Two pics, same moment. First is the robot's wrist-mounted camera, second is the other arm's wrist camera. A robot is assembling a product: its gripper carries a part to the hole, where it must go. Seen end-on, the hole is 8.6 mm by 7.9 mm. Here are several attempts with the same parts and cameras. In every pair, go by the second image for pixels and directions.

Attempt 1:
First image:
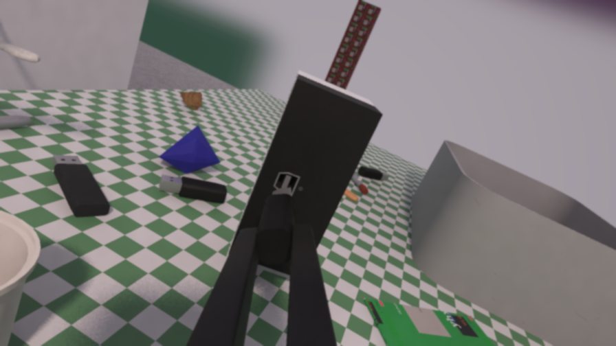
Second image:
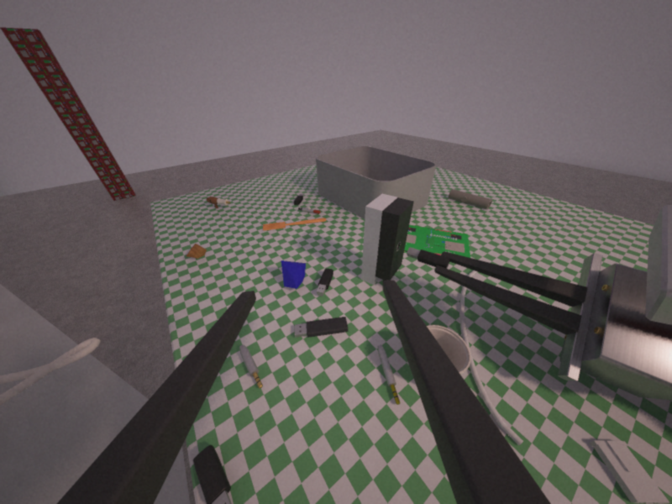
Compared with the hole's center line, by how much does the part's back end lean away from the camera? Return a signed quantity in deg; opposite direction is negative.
-2
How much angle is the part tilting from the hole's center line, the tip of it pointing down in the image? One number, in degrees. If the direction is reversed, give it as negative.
1
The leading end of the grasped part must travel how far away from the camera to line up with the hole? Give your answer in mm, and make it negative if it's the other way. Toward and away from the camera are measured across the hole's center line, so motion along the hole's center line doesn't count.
-1.0
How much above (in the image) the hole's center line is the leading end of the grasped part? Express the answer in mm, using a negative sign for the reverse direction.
-1.6
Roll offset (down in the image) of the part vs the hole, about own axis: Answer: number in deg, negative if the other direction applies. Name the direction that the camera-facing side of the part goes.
27
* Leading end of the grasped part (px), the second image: (408, 251)
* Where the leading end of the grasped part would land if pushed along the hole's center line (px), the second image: (398, 248)

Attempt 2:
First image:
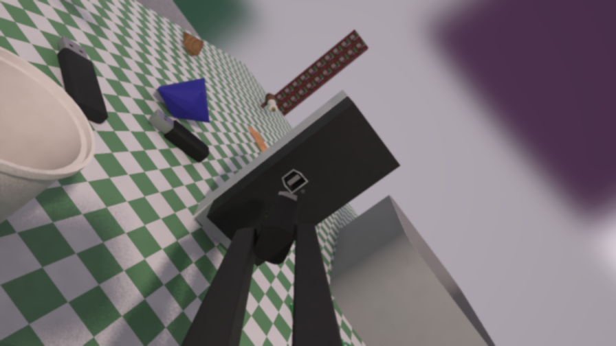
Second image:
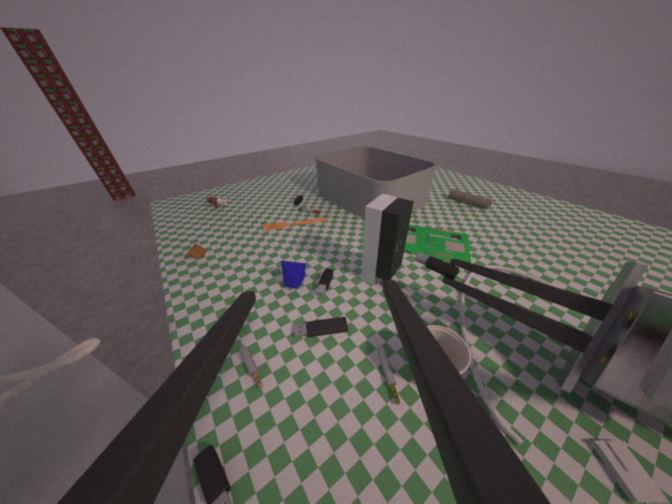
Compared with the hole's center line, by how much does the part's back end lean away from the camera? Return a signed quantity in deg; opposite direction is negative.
-6
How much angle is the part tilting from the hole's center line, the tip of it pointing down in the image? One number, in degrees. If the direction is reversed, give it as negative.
-4
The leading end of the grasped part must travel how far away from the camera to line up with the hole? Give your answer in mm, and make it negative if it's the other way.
0.2
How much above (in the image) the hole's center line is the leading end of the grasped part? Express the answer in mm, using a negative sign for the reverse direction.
-3.8
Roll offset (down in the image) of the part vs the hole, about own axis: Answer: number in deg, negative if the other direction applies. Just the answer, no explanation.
28
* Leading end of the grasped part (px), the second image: (416, 256)
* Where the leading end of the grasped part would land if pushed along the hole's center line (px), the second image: (397, 250)

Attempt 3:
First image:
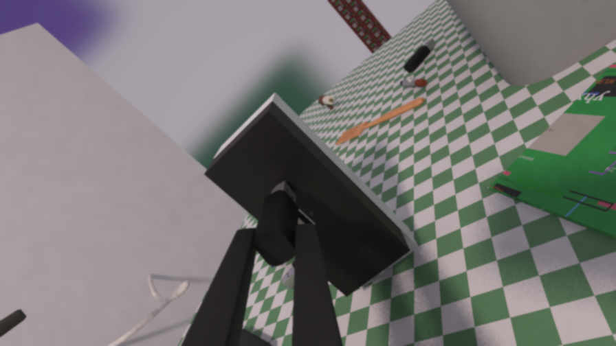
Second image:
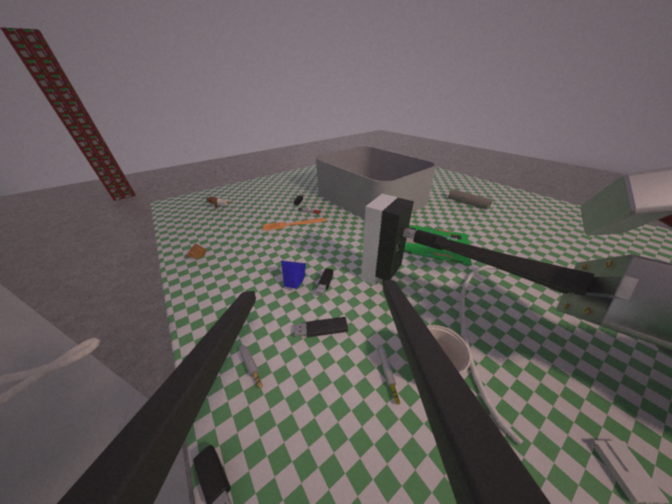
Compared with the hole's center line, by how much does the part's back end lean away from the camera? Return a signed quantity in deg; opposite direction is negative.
-1
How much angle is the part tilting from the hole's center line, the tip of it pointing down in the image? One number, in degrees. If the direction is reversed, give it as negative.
1
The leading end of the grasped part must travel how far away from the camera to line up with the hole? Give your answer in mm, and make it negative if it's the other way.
4.0
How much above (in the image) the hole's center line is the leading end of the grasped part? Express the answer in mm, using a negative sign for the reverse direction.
16.0
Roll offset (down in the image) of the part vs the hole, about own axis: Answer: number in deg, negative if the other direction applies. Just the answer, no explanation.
-11
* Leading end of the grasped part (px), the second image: (404, 232)
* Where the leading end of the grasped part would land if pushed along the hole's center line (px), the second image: (402, 232)
